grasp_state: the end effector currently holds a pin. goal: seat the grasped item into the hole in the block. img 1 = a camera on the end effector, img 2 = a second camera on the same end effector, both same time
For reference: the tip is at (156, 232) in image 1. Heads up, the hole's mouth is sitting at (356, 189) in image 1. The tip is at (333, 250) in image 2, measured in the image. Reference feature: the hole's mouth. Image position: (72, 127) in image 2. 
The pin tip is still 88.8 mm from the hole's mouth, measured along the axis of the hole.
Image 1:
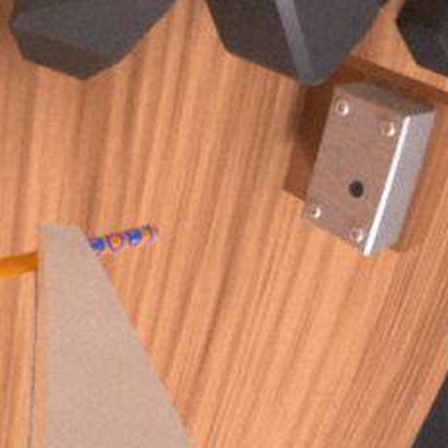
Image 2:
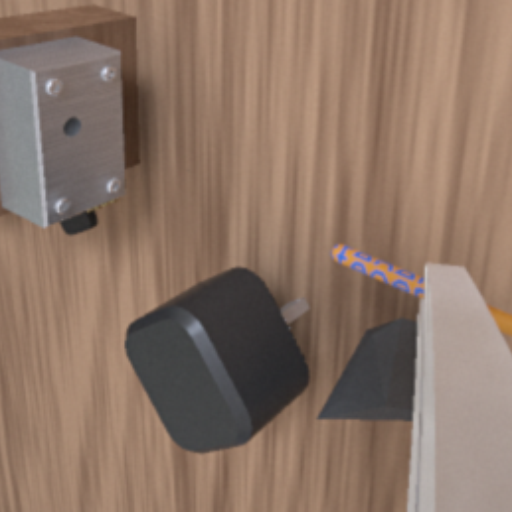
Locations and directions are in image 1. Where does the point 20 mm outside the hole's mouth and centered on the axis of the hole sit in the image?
(321, 199)
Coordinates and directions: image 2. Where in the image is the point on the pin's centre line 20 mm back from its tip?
(409, 282)
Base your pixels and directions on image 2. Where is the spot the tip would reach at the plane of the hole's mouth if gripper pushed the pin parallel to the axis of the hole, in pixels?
(73, 140)
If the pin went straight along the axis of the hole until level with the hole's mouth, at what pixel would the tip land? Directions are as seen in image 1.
(359, 177)
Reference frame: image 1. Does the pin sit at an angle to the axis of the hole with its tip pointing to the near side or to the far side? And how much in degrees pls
0°
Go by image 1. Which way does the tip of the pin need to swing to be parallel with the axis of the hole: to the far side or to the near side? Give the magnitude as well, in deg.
0°
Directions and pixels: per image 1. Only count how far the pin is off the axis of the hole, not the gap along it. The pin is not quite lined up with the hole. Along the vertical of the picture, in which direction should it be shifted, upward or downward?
Downward
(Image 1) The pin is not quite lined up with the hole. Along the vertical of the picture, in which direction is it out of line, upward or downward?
Upward
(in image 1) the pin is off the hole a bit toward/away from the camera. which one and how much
toward, 2.5 mm
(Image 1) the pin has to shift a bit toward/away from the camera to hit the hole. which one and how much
away, 2.5 mm
